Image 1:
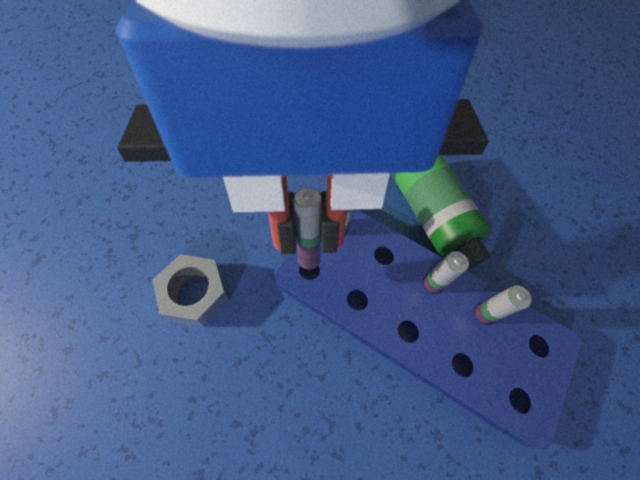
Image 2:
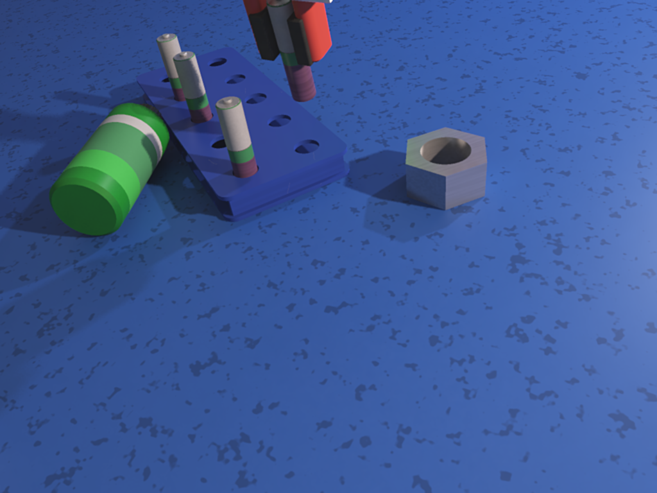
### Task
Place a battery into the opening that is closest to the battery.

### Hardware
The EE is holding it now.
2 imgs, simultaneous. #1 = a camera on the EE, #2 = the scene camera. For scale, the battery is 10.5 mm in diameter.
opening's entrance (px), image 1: (309, 269)
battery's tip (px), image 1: (309, 260)
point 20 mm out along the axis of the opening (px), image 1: (310, 255)
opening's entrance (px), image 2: (306, 146)
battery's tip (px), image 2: (304, 94)
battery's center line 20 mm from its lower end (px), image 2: (294, 54)
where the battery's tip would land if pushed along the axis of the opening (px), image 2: (312, 142)
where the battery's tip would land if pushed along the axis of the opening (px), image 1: (308, 276)

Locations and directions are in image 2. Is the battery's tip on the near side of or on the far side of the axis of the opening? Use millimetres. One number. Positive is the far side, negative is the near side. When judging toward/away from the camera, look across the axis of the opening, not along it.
3

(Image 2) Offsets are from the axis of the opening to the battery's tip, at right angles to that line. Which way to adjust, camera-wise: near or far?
Near.

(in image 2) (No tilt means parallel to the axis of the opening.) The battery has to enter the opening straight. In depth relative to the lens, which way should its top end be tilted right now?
Away from the lens

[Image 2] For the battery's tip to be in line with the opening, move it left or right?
left

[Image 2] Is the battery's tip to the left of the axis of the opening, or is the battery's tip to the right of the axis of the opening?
right

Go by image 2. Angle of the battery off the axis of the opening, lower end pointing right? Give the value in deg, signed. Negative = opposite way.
4

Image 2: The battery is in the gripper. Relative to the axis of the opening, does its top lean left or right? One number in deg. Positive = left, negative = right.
4

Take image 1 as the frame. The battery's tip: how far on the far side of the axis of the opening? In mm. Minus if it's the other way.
-4

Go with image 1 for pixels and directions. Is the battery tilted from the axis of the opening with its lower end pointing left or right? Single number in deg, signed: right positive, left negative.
3

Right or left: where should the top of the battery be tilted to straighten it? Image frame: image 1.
right
